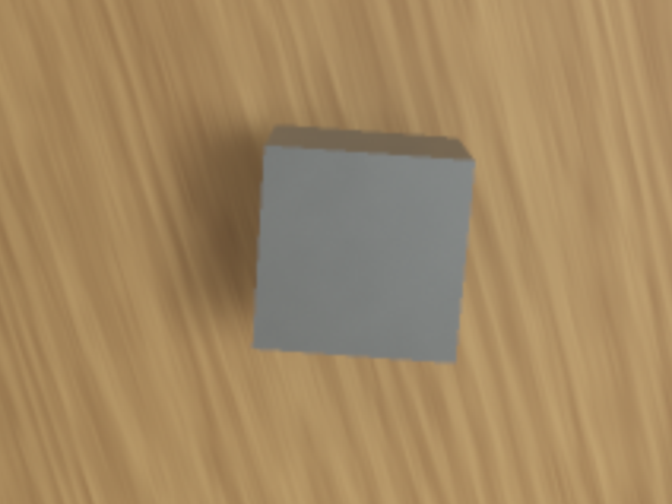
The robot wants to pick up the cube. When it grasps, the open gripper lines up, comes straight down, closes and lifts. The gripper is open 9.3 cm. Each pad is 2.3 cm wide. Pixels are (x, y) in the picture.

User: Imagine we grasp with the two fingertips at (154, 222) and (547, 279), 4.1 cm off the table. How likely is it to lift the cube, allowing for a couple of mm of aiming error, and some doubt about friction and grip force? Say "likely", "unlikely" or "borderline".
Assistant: likely
